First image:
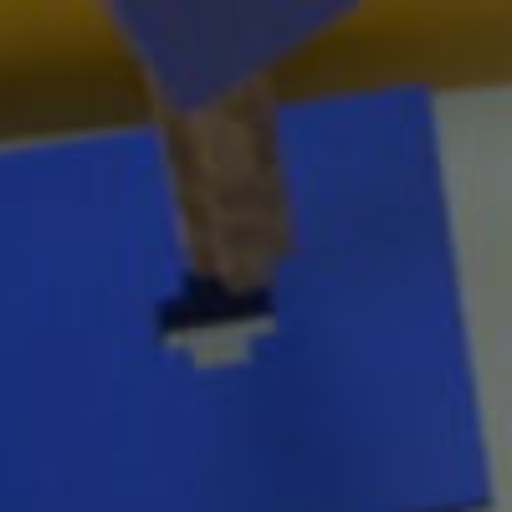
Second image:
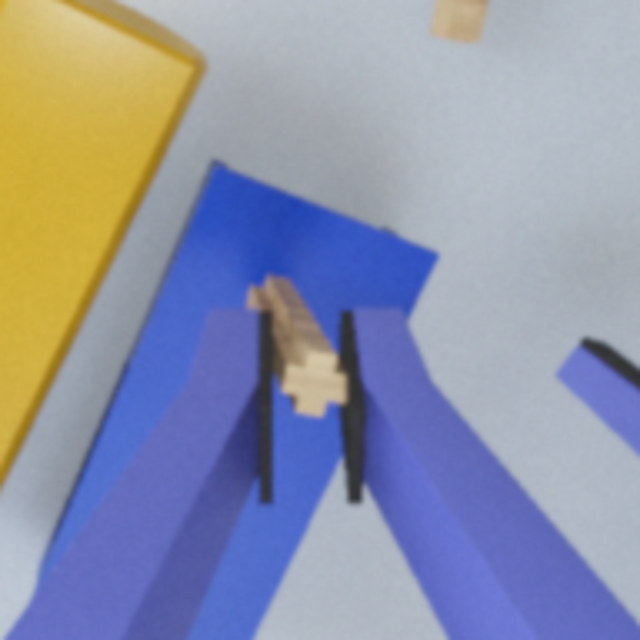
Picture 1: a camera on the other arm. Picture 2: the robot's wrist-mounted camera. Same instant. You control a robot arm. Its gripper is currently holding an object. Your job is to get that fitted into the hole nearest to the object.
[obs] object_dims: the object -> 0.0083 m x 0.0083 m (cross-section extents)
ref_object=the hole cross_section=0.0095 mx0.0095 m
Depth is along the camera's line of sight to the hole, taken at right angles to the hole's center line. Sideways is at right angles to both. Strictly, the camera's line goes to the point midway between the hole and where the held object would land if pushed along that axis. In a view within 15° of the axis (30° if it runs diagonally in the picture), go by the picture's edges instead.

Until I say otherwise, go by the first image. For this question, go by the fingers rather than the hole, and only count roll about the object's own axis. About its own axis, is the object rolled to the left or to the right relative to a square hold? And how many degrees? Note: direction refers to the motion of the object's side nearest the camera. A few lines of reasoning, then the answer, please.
Across its tip, its midline runs from [188, 260] to [289, 236]
Square in the fingers, that would run from [192, 268] to [284, 228]
So it's rolled about 12° to the left
So: left, 12 deg
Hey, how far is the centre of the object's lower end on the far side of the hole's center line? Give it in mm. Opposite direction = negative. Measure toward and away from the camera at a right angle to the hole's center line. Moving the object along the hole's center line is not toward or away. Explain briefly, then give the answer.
The first image: tip at [238, 248], hole at [215, 316]
The second image: tip at [272, 300], hole at [279, 315]
Let g be the gap along the axis, d the offset away from the first image's camera, and s the offset to the right in the first image
s ≈ 3.8 mm
In the first image it looks 4.3 mm out along the axis: 0.59 g + 0.81 d - 0.01 s = 4.3
In the second image it looks -2.7 mm out along the axis: 0.35 g - 0.42 d - 0.83 s = -2.7
Solving: g = 4.1 mm, d = 2.4 mm
So: 2.4
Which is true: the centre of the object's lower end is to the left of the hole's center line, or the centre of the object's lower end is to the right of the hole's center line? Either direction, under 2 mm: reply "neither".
right
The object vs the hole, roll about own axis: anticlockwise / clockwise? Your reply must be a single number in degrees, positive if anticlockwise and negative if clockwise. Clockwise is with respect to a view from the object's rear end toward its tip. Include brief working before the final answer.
Across its tip, its midline runs from [188, 260] to [289, 236]
Matched to the hole, that would run from [186, 253] to [290, 243]
So it's rolled about 10° anticlockwise
So: 10
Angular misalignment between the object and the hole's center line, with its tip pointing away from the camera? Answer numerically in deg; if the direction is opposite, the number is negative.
-1
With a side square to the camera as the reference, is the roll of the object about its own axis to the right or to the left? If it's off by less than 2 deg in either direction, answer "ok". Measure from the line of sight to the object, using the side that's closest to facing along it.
right
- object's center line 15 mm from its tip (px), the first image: [216, 122]
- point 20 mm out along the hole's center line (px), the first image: [151, 165]
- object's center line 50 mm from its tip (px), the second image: [314, 381]
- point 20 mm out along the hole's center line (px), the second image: [292, 358]
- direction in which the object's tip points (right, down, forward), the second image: [-0.10, -0.21, 0.97]
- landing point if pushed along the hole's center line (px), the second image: [270, 292]
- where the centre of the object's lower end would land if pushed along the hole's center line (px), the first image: [250, 278]
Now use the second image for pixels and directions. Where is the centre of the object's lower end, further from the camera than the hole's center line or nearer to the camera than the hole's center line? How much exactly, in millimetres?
nearer, 4.5 mm
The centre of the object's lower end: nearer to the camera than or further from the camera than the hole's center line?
nearer
